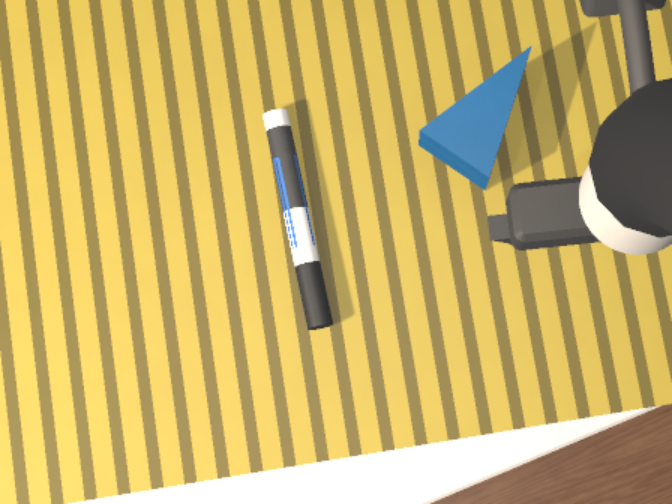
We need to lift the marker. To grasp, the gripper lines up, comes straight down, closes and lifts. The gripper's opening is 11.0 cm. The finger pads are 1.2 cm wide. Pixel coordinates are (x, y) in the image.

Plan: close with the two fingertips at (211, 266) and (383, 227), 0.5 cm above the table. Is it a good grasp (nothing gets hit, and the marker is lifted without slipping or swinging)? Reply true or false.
true
